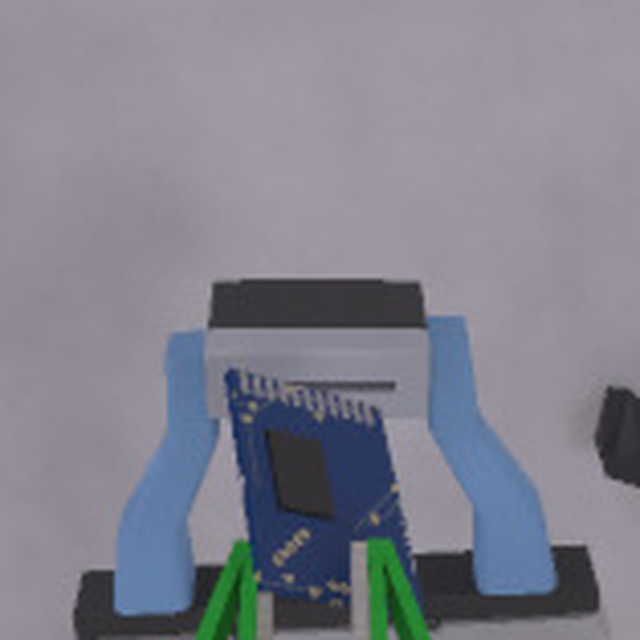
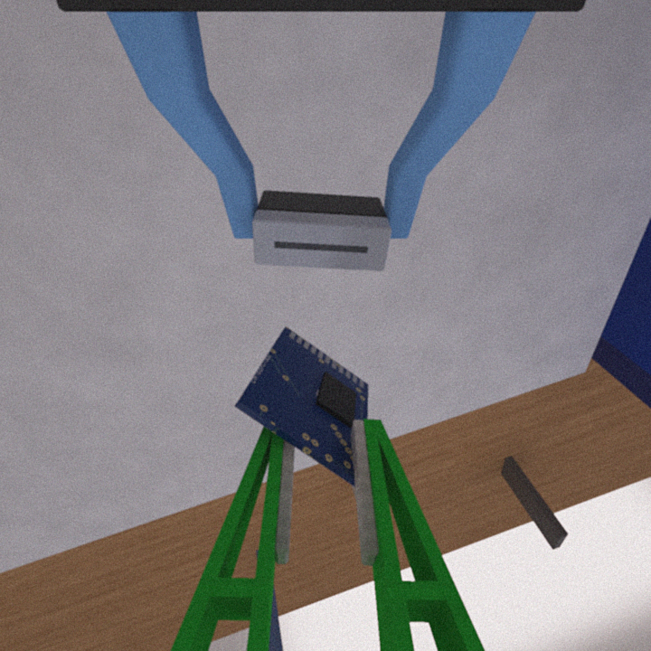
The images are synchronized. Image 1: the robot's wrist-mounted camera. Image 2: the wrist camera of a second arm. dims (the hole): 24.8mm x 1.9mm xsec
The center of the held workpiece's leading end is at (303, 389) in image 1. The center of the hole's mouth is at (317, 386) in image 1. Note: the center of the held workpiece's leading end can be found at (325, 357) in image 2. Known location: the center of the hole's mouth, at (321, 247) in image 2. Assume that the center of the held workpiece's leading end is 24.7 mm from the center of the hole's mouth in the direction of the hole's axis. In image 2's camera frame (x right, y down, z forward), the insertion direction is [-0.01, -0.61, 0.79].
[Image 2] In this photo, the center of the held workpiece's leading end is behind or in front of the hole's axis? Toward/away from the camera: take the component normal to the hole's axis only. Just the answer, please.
Behind

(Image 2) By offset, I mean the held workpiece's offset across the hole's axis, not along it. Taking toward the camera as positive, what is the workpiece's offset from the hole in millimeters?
-17 mm

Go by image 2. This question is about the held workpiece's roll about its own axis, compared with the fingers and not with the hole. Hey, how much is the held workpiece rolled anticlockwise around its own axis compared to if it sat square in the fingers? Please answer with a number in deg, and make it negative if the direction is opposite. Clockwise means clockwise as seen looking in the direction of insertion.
-32

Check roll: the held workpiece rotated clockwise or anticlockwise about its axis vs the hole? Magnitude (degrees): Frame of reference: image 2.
Clockwise, 30°

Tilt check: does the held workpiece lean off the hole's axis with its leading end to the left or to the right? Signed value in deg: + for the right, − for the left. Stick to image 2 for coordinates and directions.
7

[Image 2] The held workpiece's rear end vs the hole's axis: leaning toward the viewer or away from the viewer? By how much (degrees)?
Toward, 18°
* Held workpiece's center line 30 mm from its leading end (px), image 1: (339, 577)
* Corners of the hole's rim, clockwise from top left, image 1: (239, 381), (395, 381), (394, 391), (240, 391)
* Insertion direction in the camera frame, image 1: [0.00, -0.69, 0.73]
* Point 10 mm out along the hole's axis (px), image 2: (321, 265)
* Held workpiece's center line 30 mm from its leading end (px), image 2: (305, 432)
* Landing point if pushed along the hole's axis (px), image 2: (324, 299)
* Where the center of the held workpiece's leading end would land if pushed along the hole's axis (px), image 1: (304, 297)

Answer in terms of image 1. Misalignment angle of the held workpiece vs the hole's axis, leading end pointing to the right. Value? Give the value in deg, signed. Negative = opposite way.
-9
